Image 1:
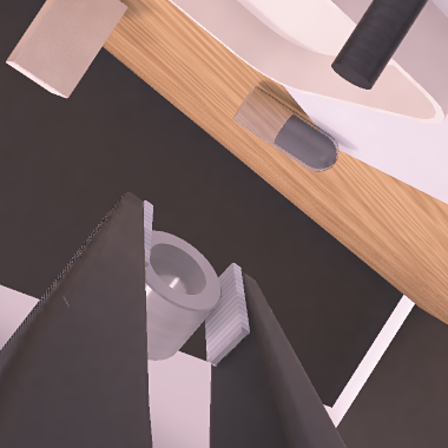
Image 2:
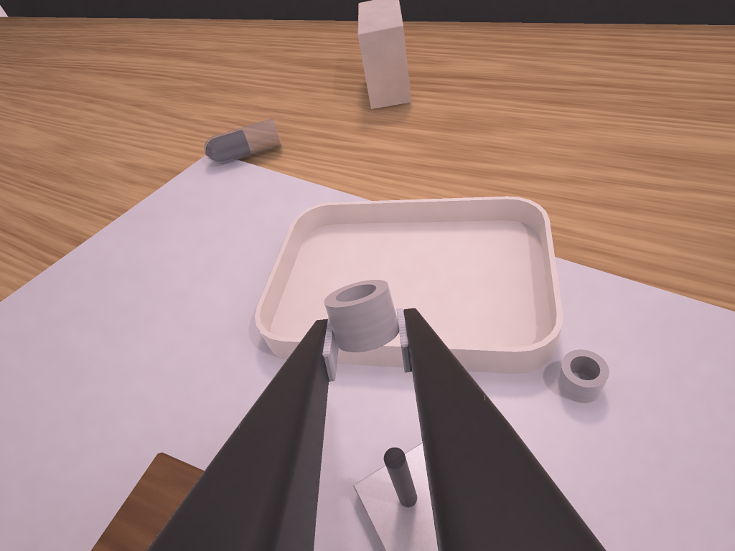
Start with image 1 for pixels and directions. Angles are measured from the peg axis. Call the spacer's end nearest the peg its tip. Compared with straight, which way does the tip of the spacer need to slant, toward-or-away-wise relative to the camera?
Away from the camera

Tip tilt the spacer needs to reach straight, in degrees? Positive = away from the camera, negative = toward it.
+29°

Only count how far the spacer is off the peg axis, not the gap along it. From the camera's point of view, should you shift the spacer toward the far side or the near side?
The near side

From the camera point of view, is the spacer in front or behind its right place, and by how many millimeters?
Behind, 17.4 mm

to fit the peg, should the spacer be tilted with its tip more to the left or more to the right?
left

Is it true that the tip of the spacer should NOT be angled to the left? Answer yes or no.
no

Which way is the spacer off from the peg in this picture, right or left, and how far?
Left, 6.3 mm
